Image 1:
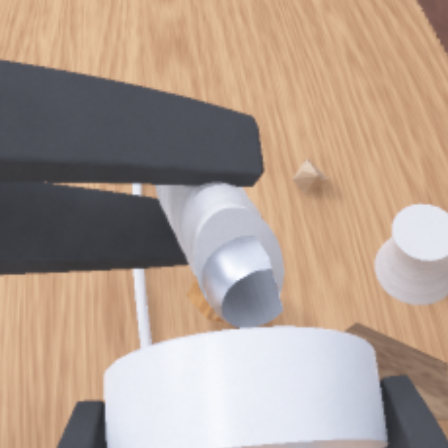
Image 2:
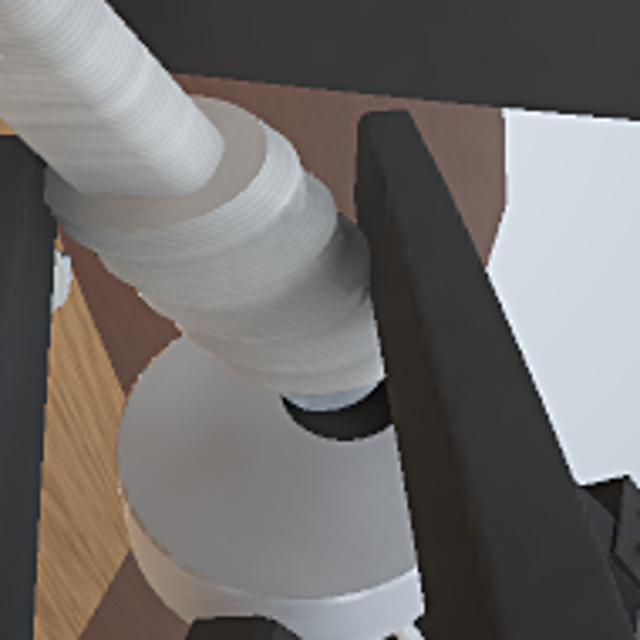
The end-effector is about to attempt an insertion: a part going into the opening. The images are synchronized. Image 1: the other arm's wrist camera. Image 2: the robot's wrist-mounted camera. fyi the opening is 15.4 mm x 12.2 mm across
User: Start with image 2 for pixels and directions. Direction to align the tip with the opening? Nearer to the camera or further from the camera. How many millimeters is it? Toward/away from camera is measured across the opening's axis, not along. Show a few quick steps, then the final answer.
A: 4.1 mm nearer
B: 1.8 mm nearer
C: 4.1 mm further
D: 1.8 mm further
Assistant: Image 2: tip at [339, 357], opening at [344, 388]
Image 1: tip at [257, 299], opening at [289, 360]
Let g be the gap along the axis, d the offset away from image 2's camera, and s the offset to the right in image 2
s ≈ -1.0 mm
In image 2 it looks 3.5 mm out along the axis: 0.6 g + 0.8 d = 3.5
In image 1 it looks 11.0 mm out along the axis: 0.97 g - 0.07 d + 0.24 s = 11.0
Solving: g = 11.3 mm, d = -4.1 mm
Answer: C

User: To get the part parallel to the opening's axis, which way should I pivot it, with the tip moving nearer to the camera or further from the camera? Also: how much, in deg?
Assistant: nearer, 12°

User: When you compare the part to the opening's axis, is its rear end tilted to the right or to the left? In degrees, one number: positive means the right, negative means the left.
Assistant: -27

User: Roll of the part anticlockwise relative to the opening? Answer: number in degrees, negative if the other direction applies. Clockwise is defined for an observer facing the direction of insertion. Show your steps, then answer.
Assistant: Across its tip, its midline runs from [324, 397] to [353, 318]
Matched to the opening, that would run from [330, 398] to [347, 318]
So it's rolled about 8° clockwise
Answer: -8
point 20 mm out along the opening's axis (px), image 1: [275, 251]
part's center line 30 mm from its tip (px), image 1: [204, 206]
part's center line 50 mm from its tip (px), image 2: [84, 100]
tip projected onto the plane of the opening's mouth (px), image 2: [334, 413]
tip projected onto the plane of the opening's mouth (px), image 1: [264, 363]
